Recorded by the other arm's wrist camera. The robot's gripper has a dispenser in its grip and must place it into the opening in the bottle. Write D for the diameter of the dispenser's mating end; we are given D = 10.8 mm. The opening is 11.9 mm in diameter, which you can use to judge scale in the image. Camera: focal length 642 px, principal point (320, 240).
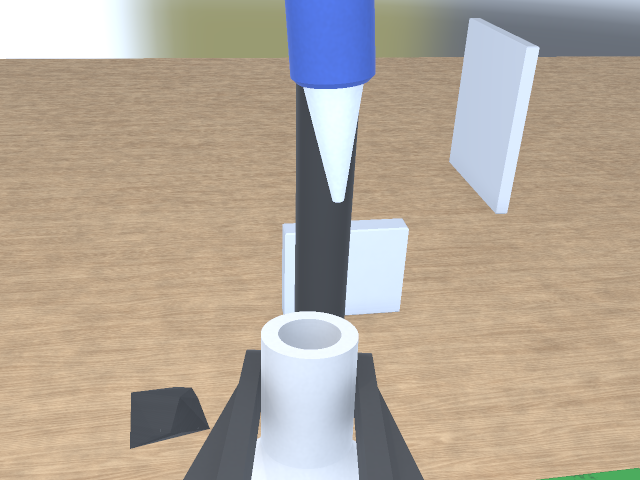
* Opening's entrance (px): (309, 333)
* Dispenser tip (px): (338, 200)
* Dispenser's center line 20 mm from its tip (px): (333, 94)
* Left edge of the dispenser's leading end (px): (332, 200)
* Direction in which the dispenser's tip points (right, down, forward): [0.05, 0.89, 0.45]
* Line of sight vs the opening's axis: 61 deg
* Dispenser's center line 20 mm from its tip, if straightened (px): (343, 92)
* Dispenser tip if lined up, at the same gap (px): (313, 215)
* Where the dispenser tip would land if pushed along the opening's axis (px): (333, 311)

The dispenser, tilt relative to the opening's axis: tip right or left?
Right

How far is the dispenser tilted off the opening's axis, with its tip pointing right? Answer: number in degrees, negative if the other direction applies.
+5

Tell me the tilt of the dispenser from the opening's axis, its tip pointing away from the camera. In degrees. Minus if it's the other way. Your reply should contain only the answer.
+6

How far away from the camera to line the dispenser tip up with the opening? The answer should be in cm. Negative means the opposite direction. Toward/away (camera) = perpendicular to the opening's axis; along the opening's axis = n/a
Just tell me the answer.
-0.97
